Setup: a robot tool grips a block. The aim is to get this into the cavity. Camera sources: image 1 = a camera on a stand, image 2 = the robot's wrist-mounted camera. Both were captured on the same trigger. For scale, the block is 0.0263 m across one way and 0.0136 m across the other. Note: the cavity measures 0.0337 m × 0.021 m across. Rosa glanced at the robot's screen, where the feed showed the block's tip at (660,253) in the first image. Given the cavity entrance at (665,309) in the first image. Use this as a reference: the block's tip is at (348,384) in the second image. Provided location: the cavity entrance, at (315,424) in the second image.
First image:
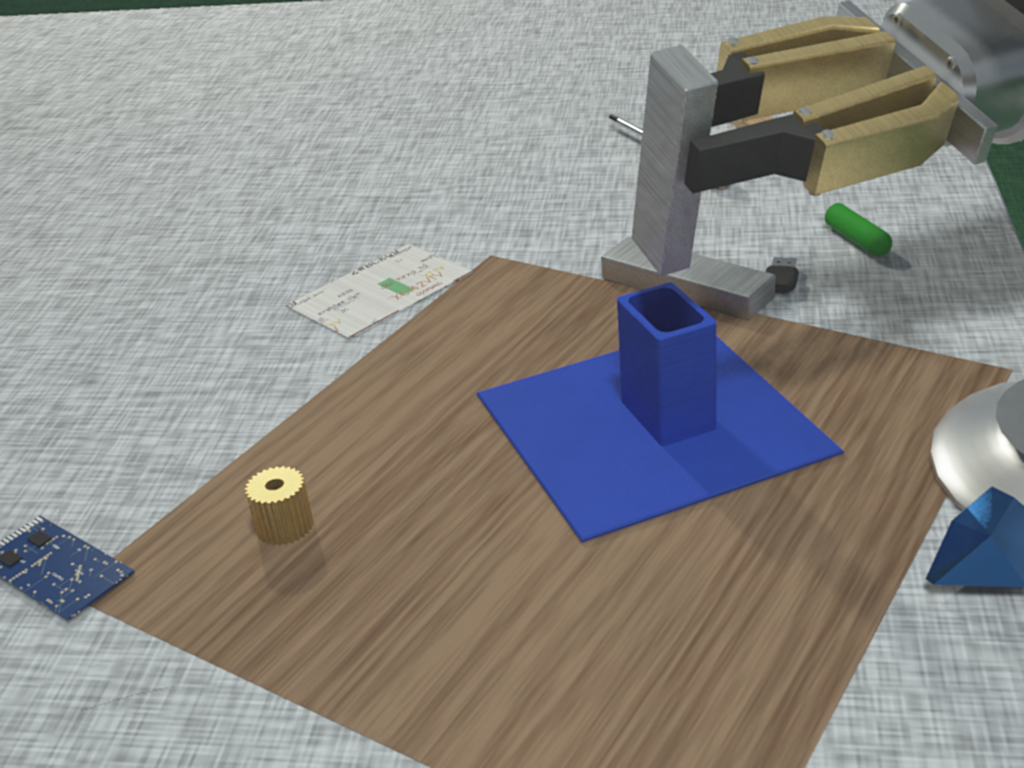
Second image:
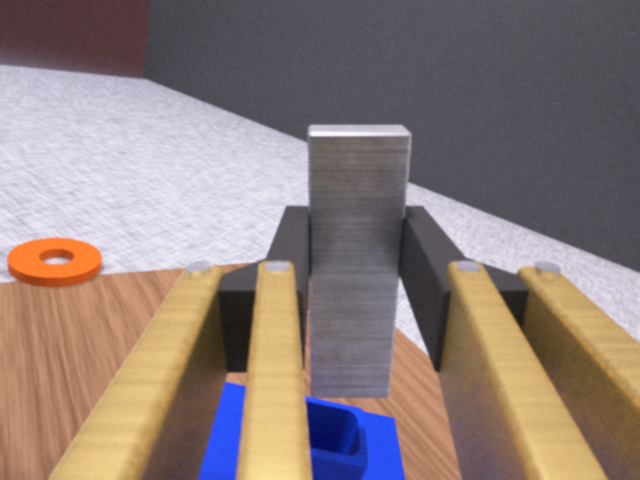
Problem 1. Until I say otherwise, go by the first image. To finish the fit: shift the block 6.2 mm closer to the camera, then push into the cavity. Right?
Not yet. Swing the block's tail end 7 degrees left and 13 degrees farther from the camera, pivoting on its tip. Then make that move, and guide it straight in.
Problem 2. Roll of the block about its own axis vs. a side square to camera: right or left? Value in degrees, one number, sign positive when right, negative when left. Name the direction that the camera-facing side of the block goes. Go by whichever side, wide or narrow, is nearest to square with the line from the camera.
33
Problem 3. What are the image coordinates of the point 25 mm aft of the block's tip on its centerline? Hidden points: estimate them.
(666,204)
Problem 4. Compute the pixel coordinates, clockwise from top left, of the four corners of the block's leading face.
(632,238), (659,230), (688,268), (661,276)
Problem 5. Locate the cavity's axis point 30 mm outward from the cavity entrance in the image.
(663,244)
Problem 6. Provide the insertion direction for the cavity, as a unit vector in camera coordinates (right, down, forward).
[0.09, 0.83, 0.55]
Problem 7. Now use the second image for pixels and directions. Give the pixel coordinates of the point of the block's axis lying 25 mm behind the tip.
(351,324)
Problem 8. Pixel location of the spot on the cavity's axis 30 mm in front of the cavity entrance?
(337,361)
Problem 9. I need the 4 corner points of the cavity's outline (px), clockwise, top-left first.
(274,394), (357,412), (361,458), (266,438)
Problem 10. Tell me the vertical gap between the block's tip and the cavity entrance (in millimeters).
22.8
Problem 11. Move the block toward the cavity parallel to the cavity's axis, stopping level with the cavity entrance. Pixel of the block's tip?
(331,431)
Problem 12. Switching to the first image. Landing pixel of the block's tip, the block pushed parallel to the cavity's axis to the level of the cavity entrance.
(661,301)
